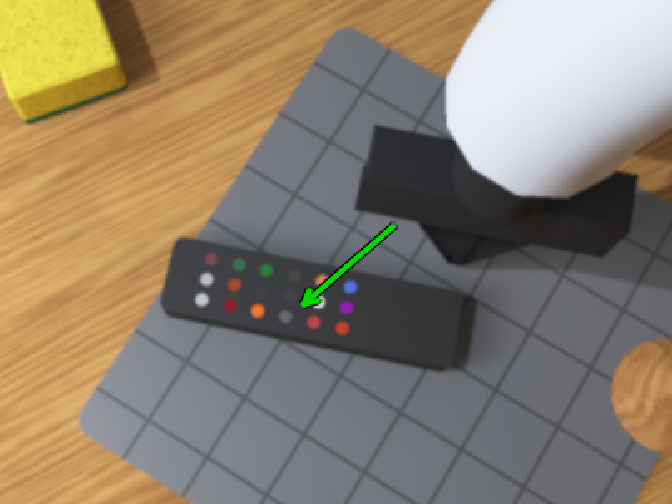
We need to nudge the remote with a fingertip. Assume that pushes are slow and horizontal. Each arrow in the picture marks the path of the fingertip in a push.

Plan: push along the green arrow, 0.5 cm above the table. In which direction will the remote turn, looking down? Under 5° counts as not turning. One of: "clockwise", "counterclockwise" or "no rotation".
no rotation
